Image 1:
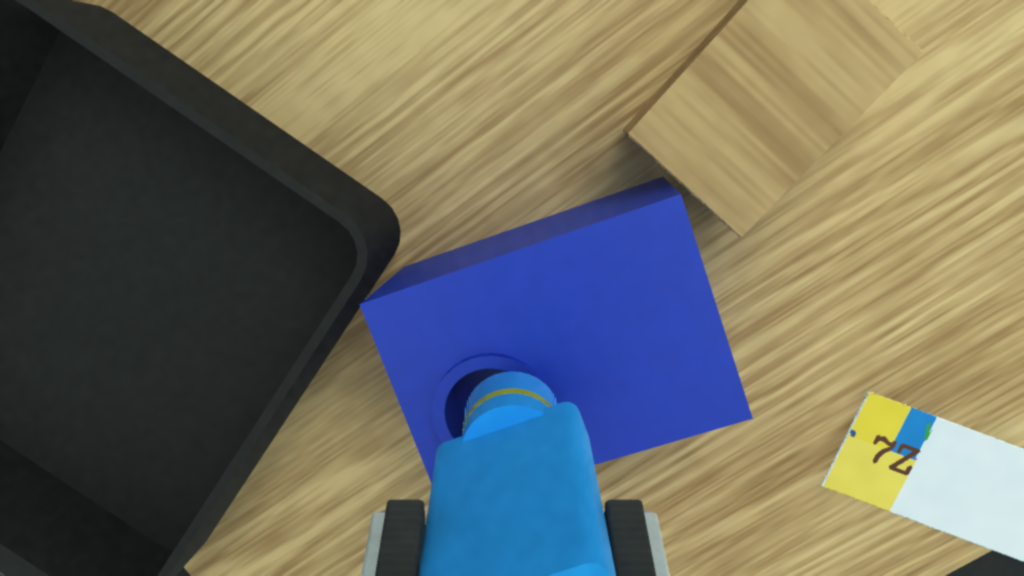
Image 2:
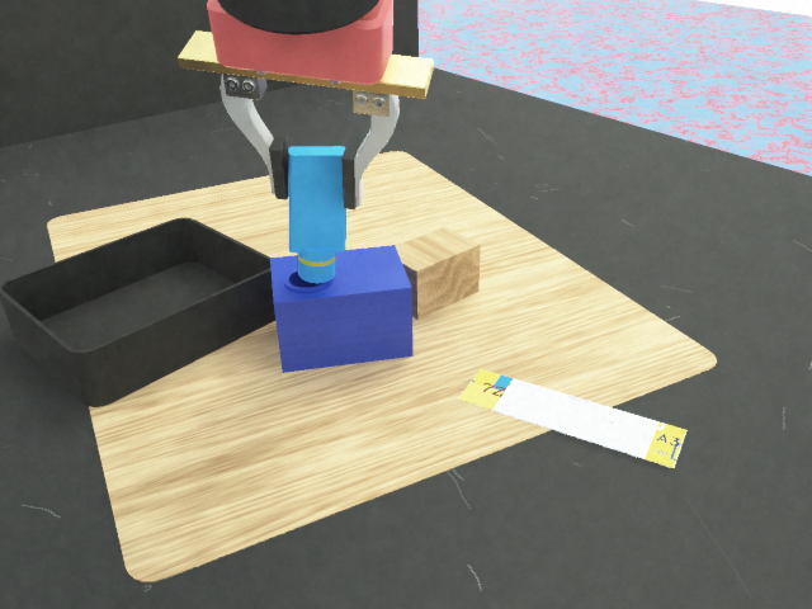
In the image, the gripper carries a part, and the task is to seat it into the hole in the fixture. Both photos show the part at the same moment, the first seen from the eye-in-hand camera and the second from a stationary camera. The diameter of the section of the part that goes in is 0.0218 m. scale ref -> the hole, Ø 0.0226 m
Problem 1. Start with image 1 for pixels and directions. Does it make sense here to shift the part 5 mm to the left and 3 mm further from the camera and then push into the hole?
No. Swing the part's tail end 6° to the left, pivoting on its tip. Then make that move, and push it straight in.
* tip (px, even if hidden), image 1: (512, 414)
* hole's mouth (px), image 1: (491, 414)
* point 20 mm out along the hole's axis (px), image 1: (480, 447)
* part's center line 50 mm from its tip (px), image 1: (514, 528)
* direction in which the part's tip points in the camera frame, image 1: [0.00, -0.27, 0.96]
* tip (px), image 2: (316, 273)
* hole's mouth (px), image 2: (308, 277)
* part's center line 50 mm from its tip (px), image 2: (317, 195)
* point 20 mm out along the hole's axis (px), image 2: (305, 246)
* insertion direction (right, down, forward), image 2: [0.03, 0.86, 0.51]
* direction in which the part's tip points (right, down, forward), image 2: [-0.07, 0.82, 0.56]
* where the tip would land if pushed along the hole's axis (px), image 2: (317, 277)
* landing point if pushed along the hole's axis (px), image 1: (513, 410)
